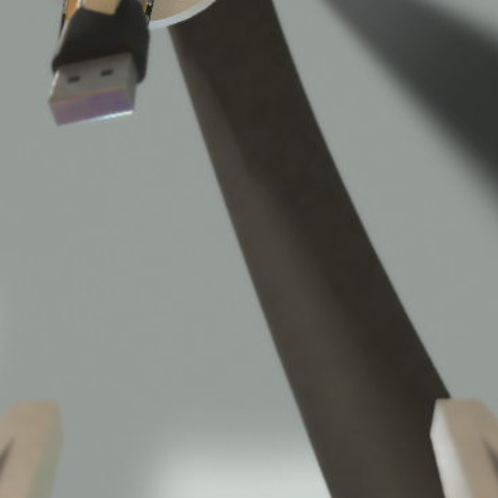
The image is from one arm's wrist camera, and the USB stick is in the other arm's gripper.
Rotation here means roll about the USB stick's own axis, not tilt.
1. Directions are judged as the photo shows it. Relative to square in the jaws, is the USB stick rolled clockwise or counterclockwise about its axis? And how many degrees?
Counterclockwise, 27 deg
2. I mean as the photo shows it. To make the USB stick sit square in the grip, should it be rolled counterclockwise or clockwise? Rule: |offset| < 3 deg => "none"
Clockwise
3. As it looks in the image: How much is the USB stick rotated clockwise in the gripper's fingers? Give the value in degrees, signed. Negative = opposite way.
-27
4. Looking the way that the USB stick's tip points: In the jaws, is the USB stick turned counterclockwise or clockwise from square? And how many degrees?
Clockwise, 27 deg
